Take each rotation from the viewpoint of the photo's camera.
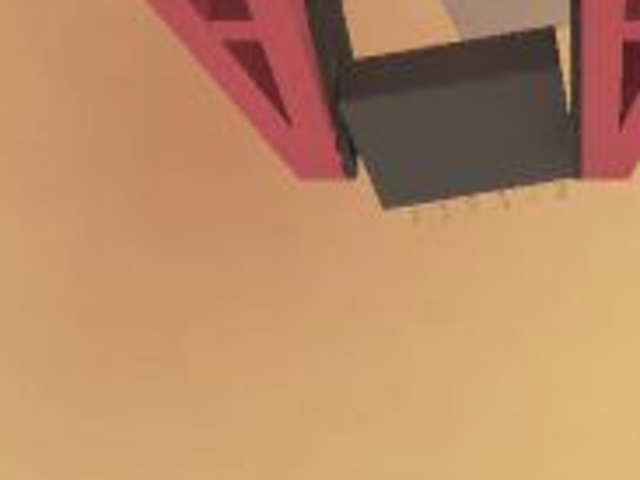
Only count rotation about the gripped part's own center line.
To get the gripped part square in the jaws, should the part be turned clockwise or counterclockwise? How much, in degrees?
Clockwise, 9.0°

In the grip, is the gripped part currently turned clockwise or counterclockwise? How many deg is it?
Counterclockwise, 9.0°
